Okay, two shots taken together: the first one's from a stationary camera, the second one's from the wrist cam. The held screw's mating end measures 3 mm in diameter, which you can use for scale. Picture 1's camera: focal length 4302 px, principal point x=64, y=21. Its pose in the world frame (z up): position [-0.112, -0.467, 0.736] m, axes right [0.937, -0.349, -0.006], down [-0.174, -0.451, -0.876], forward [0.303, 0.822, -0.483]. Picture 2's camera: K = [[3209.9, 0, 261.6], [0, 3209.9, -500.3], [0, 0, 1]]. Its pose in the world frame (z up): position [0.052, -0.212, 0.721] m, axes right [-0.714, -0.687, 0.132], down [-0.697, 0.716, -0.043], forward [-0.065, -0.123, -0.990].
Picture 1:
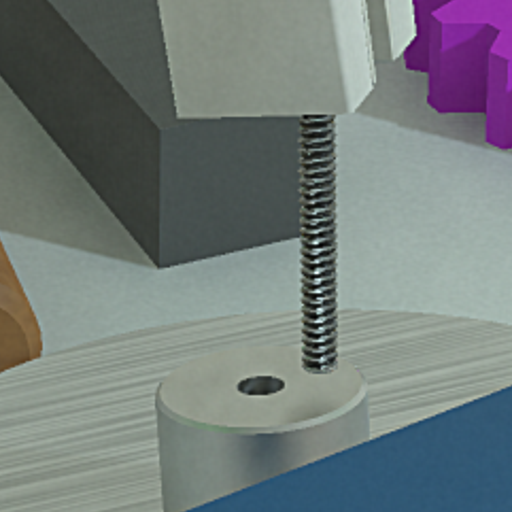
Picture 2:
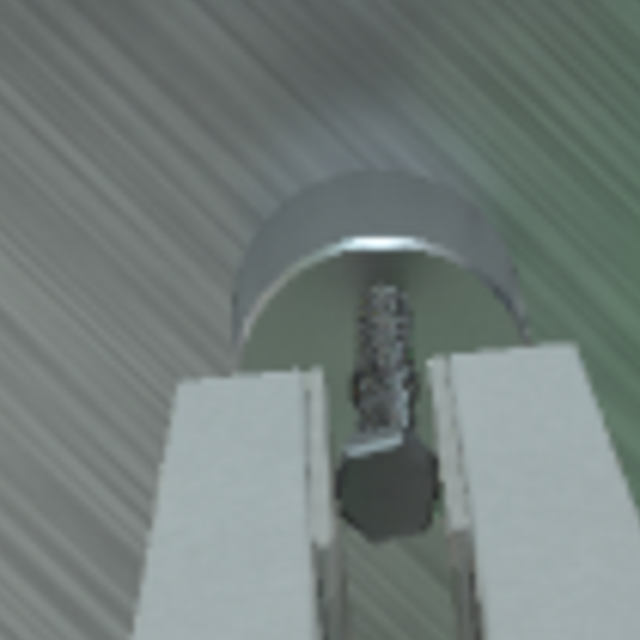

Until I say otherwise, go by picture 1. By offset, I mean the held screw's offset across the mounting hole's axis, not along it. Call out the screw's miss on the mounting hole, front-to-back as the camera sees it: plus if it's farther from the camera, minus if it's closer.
-2 mm
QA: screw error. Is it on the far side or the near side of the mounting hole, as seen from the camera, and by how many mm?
Near side, 2 mm
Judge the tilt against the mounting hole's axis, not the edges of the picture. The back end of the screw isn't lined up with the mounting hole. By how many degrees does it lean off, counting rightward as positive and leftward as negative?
+2.6°
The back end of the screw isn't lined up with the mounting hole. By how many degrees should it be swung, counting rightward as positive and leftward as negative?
-2.6°
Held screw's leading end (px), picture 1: x=319, y=367
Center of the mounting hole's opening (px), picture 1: x=260, y=385
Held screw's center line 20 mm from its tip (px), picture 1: x=317, y=129
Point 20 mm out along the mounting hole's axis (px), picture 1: x=245, y=151
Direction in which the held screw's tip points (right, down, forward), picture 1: [0.03, 0.95, 0.31]
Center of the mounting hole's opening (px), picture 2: x=384, y=388
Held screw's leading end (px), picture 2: x=384, y=310
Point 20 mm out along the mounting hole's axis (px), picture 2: x=398, y=540
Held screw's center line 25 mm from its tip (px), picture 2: x=387, y=477
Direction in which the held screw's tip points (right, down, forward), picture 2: [0.03, -0.06, 1.00]
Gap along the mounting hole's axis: 2 mm
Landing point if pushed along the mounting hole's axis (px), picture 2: x=383, y=296
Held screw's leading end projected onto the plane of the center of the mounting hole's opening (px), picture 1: x=321, y=392
